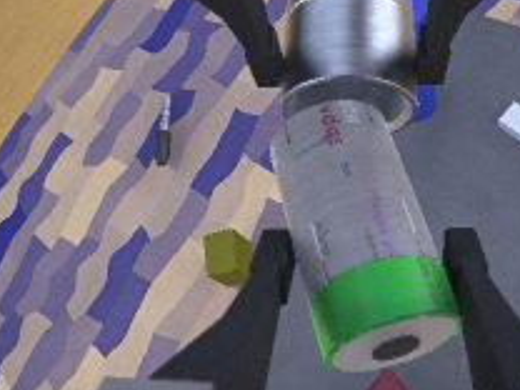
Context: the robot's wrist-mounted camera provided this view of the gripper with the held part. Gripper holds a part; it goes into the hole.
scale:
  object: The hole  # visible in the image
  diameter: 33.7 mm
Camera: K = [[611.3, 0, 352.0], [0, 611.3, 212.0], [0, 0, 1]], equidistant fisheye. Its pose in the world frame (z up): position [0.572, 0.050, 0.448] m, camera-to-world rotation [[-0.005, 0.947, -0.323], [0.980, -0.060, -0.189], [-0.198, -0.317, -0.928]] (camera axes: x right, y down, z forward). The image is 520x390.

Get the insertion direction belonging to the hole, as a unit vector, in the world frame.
[-1.00, 0.00, 0.00]
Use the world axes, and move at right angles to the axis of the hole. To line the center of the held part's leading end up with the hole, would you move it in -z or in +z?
-z
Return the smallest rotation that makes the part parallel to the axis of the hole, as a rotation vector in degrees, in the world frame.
[0, 10, -18]
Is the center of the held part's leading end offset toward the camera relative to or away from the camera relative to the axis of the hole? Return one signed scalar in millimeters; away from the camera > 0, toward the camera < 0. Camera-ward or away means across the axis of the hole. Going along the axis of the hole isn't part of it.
-10.6
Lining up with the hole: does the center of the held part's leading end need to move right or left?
right
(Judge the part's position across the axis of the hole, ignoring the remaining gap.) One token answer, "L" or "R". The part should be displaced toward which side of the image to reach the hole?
R
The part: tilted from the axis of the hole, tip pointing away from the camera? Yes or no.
yes
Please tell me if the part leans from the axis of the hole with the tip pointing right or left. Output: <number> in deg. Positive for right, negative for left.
-15
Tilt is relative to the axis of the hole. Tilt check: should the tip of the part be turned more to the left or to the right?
right
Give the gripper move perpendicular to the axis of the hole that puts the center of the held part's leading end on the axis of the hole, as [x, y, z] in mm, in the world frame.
[0.0, 3.3, -11.6]
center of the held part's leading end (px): [328, 140]
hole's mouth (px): [349, 112]
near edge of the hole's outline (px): [350, 83]
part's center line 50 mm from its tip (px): [381, 303]
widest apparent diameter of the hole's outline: 112 px
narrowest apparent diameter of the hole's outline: 52 px
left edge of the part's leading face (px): [269, 152]
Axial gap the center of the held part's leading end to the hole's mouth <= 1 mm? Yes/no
no
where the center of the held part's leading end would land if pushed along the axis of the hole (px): [329, 94]
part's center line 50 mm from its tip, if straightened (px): [325, 323]
